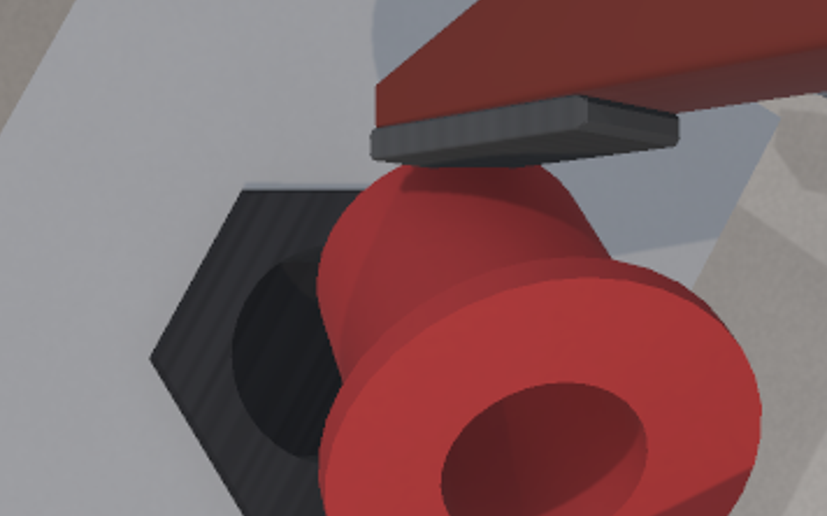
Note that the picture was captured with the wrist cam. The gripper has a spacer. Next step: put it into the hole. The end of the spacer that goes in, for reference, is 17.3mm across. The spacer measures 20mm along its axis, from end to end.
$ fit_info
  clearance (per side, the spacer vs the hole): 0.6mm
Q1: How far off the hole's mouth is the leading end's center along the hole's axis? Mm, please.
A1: Can't tell exactly from nearly end-on: about 21 to 35 mm. A look from the side would settle it.

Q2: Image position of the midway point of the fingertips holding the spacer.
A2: [419, 388]

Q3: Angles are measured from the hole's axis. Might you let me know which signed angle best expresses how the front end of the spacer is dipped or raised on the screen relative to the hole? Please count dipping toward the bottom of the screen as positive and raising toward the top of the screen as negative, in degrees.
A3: -35°

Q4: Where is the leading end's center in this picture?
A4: [453, 273]

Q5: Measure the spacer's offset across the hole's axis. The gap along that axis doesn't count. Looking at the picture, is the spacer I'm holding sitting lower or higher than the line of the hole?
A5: higher

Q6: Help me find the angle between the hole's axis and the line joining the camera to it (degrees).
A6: 13°

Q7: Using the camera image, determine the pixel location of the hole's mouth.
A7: [342, 355]

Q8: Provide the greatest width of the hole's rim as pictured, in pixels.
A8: 223 px

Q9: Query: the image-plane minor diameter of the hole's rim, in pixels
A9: 217 px

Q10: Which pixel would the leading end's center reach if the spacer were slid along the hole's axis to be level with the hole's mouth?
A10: [342, 301]
